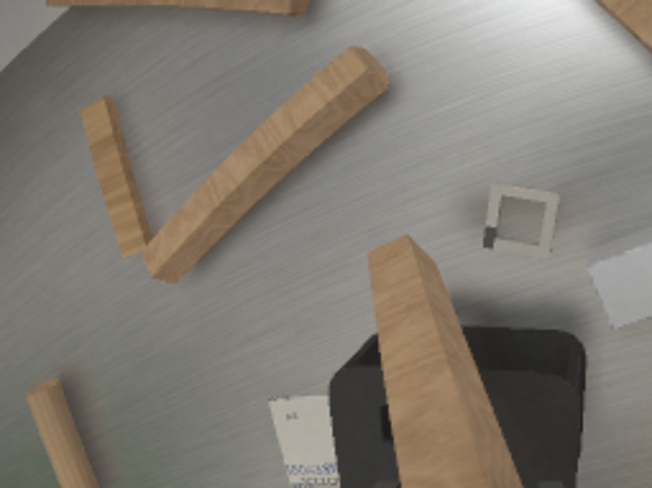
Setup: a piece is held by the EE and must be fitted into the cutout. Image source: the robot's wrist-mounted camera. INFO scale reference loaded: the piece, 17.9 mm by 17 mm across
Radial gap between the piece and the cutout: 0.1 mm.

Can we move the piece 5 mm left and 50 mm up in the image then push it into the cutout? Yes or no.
No. That move goes the wrong way. Swing the piece's back end 21° left and 9° up in the image, pivoting on its tip. Roll it 3° clockwise, as seen from its back end. Shift the piece 5 mm left and 50 mm down in the image. Then slide it straight in.
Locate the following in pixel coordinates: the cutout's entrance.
(405, 425)
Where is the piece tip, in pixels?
(399, 267)
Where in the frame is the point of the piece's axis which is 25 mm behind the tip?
(408, 306)
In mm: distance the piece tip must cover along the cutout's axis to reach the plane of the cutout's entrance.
10 mm
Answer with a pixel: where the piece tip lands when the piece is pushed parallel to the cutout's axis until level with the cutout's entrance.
(409, 259)
